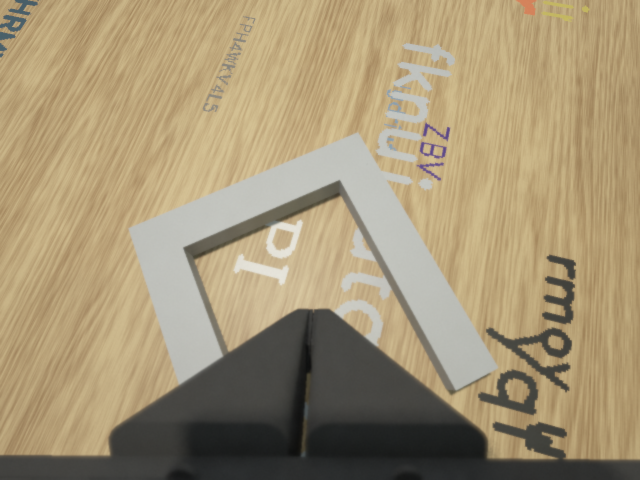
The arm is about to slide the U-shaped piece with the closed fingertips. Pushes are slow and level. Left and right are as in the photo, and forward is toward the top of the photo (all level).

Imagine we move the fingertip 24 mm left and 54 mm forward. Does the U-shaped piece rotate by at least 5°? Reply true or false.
false
